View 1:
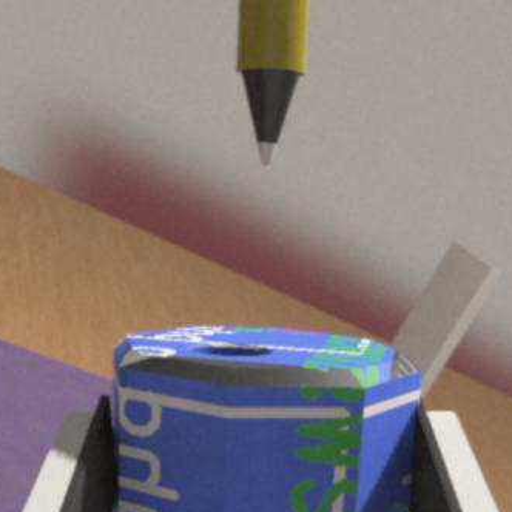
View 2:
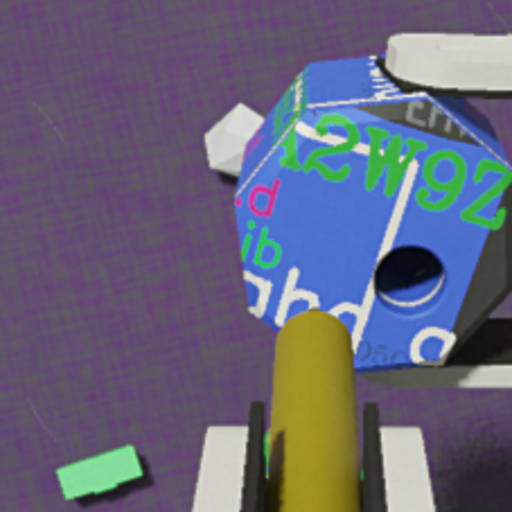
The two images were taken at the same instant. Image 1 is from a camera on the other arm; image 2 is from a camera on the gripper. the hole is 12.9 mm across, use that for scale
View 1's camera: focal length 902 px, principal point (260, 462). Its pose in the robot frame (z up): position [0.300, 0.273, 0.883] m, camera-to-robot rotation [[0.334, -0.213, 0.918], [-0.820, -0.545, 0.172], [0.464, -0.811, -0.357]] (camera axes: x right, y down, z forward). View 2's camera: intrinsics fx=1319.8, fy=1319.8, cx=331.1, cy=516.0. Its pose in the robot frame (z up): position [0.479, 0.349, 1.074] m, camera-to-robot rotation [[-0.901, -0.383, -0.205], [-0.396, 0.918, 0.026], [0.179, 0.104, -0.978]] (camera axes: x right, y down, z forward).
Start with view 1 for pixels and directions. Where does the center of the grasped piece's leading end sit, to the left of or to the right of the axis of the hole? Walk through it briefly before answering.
Leading end at (266, 166), hole at (229, 349)
Gap along the axis ≈ 28.6 mm
Pushed straight in, it lands at (257, 336)
Its miss has a component of 27.5 px to the right
Scale that way ≈ 5.95 px/mm
Offset = 27.5 / 5.95 = 4.6 mm
Answer: right
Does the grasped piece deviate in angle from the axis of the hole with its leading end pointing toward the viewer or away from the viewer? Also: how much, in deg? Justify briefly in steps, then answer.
Leading end at (266, 166)
20 mm back along its center line: (272, 37)
If it were straight, that would be at (272, 37)
The difference has a component of 0.0 px away from the viewer
At about 1.13 px/mm, that's 0.0 / 1.13 = 0.0 mm
Its back end leans asin(0.0 / 20) = 0° that way
Answer: 0°
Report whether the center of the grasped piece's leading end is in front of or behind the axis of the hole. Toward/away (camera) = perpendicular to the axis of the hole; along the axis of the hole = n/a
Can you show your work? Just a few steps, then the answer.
View 1: leading end at (266, 166), hole at (229, 349)
View 2: leading end at (314, 309), hole at (409, 282)
Let g be the gap along the axis, d the offset away from view 1's camera, and s the offset to the right in view 1
s ≈ 4.6 mm
In view 1 it looks 30.9 mm out along the axis: 0.99 g + 0.15 d = 30.9
In view 2 it looks -15.2 mm across the axis (right is positive): -0.96 d + 0.28 s = -15.2
Solving: g = 28.6 mm, d = 17.2 mm
Answer: behind
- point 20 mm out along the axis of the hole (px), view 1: (234, 219)
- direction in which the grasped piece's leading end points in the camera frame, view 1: [-0.05, 0.96, 0.27]
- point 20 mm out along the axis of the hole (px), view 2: (417, 325)
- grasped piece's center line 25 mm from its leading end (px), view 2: (314, 376)
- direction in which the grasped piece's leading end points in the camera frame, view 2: [-0.01, -0.51, 0.86]
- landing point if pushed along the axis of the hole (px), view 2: (314, 248)
